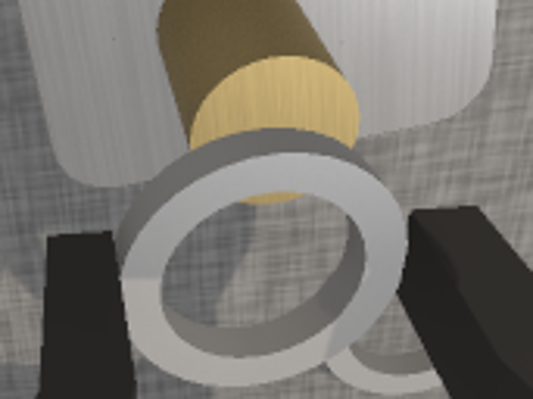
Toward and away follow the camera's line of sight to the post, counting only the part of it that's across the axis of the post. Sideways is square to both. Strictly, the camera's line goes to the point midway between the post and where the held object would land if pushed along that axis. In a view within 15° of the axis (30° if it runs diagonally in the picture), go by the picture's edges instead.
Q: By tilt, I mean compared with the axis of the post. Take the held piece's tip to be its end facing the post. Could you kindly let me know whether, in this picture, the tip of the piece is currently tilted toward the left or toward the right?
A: The tip is tilted toward the left.

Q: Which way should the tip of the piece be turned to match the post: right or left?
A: Right

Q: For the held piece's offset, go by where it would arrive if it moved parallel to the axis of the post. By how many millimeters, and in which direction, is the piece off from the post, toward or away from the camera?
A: 12 mm away from the camera

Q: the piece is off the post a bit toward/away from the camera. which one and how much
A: away, 12 mm

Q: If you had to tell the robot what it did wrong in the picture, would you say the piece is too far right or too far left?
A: I'd say it's too far left.

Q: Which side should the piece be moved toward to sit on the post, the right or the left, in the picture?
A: right

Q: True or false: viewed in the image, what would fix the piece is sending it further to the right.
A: True
